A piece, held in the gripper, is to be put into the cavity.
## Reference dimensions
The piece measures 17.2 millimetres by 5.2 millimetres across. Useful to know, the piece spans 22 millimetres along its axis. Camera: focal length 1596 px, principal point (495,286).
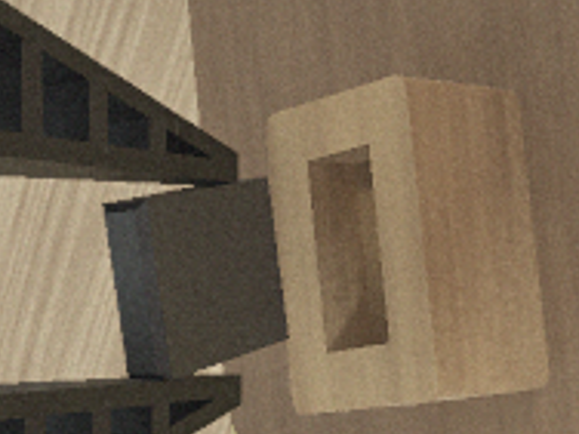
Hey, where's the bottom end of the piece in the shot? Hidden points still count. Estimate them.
(262,258)

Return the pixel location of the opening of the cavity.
(347,249)

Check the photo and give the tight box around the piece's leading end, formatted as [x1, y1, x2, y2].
[239, 184, 285, 330]

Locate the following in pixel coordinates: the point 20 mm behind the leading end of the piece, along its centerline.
(142,290)

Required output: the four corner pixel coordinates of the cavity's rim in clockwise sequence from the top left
(306,161), (368,143), (389,343), (326,353)

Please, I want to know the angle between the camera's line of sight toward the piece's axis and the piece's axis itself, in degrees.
36 degrees

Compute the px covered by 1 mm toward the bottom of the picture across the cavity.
8.9

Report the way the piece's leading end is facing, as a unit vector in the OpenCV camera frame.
[0.44, -0.17, 0.88]

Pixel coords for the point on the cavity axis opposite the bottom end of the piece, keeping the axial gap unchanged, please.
(257,249)

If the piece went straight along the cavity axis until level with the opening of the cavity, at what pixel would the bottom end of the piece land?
(352,258)

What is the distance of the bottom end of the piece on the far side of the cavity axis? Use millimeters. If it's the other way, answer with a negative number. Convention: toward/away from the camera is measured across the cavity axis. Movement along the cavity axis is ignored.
-1

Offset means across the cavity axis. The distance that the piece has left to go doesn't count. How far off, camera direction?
1 mm too close to the camera.

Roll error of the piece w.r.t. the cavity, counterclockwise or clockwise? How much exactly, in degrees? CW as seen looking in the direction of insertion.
Clockwise, 7 degrees

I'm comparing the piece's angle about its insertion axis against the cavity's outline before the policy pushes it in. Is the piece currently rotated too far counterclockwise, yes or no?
No.

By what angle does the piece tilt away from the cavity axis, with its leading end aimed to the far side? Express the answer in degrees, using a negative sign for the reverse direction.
15

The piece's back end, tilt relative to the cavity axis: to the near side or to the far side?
Near side

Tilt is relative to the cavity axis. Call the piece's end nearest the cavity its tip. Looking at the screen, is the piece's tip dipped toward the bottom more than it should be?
No

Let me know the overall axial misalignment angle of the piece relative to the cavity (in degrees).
18 degrees
